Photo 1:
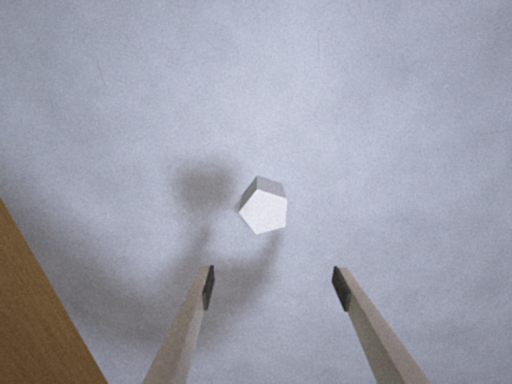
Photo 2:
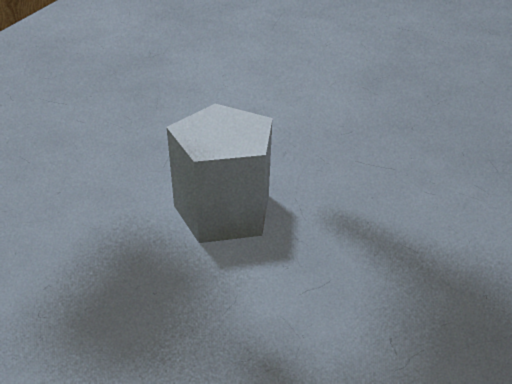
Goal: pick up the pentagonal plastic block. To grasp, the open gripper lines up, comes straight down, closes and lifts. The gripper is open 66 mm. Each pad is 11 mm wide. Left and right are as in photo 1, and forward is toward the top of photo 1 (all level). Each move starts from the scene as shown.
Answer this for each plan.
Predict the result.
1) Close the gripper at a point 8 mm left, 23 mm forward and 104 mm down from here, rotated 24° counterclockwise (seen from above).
It slips out as the fingers close.
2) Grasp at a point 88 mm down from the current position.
It's held firmly, and lifts cleanly.
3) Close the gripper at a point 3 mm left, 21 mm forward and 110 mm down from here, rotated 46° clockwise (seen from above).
A finger hits the pentagonal plastic block on the way in.
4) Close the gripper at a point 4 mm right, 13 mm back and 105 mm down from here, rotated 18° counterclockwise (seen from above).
It's held firmly, and lifts cleanly.
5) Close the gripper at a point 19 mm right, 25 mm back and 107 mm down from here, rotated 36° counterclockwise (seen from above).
The fingers miss it, and close on air.
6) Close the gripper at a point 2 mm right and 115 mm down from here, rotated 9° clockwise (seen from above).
It's held firmly, and lifts cleanly.
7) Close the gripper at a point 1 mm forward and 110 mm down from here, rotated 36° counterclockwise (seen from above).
It's held firmly, and lifts cleanly.
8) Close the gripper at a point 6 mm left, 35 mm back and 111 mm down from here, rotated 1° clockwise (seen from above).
The fingers miss it, and close on air.
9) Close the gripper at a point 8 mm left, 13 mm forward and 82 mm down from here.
It's held firmly, and lifts cleanly.
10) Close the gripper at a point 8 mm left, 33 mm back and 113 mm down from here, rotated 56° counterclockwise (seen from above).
A finger hits the pentagonal plastic block on the way in.
